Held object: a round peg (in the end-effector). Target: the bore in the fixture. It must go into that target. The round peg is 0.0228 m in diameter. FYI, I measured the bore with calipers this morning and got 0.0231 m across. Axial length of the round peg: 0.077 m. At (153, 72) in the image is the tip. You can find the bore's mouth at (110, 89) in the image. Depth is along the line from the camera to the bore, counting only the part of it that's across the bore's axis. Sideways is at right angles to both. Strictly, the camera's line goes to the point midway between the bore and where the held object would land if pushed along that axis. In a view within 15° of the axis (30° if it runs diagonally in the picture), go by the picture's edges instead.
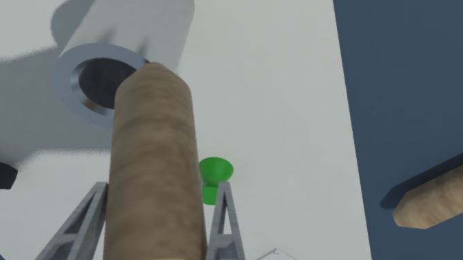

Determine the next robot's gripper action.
Swing the round peg's back end 12° left and 6° farther from the camera, pivoting on its tip. Move the round peg 10.8 mm left and 15.8 mm farther from the camera. Then slide it straight in.
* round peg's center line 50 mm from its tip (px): (155, 192)
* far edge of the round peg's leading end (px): (149, 83)
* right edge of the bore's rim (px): (143, 100)
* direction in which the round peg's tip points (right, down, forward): [-0.23, -0.60, 0.77]
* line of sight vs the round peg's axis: 37°
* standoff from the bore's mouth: 2.5 mm
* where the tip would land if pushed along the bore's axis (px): (155, 68)
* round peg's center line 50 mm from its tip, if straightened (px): (109, 196)
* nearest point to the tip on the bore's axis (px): (108, 93)
